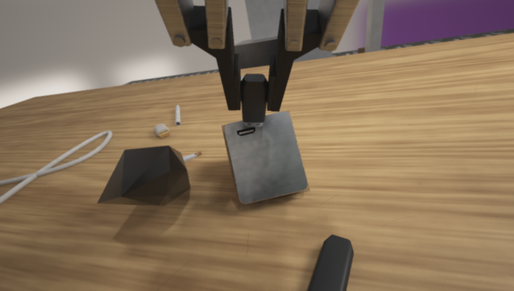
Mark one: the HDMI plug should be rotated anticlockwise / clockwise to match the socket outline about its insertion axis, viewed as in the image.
anticlockwise
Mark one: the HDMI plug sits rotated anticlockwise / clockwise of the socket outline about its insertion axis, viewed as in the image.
clockwise
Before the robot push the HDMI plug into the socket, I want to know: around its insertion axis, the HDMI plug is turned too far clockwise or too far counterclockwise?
Too far clockwise
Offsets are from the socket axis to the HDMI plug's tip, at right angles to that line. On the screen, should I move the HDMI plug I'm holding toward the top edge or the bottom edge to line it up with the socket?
bottom
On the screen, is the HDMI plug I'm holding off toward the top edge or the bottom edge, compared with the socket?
top
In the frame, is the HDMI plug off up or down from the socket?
up
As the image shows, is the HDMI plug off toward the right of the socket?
Yes
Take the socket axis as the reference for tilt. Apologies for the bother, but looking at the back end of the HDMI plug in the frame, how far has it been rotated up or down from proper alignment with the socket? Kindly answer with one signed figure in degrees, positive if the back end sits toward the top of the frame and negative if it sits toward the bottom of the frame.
+17°
